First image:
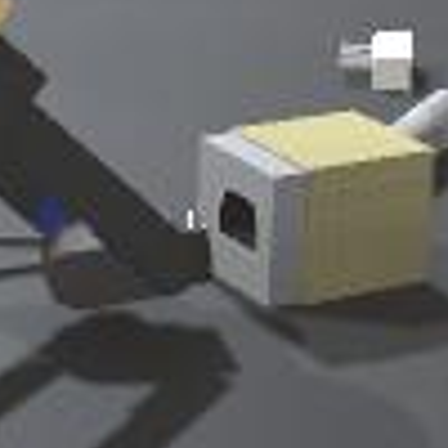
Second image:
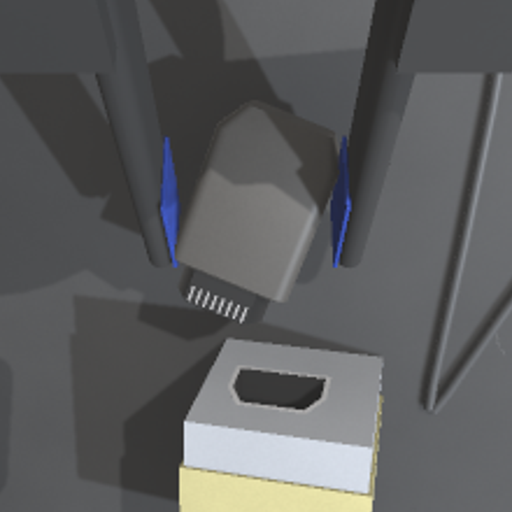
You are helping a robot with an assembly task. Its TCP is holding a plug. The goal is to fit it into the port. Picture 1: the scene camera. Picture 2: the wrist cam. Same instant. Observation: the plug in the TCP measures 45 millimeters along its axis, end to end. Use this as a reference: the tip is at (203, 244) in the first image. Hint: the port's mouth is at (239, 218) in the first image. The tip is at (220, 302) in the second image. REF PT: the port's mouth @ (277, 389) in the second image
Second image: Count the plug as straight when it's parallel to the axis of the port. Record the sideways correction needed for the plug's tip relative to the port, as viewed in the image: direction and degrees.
Right, 19°

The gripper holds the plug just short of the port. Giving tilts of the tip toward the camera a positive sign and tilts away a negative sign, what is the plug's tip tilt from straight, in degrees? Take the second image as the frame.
+3°

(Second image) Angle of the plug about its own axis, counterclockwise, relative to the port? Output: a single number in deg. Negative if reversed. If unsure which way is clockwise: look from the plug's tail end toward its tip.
2
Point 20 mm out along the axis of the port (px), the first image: (179, 228)
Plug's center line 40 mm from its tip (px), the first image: (63, 267)
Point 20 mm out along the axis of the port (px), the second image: (281, 310)
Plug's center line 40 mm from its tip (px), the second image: (284, 138)
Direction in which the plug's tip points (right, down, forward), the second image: [-0.35, 0.89, 0.27]
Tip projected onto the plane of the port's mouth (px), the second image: (219, 381)
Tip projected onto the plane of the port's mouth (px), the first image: (264, 233)
